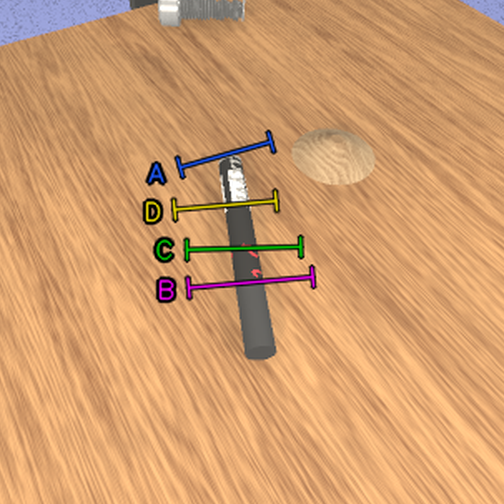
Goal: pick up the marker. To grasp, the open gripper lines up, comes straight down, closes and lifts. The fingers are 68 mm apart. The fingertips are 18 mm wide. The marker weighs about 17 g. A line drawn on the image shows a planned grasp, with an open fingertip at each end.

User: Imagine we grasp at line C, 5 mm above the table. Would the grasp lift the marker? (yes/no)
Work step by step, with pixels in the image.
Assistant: Open fingertips: [186, 249] and [300, 246]
Way in: clear.
The fingers overlap it by 11 mm from their tips.
Width at the pads: 16 mm
Once gripped, the pads press on it head-on.
Weight: about 17 g
Center of mass: [243, 245], 0 mm horizontally from the middle of where it's gripped
The pads can hold that.
Answer: yes
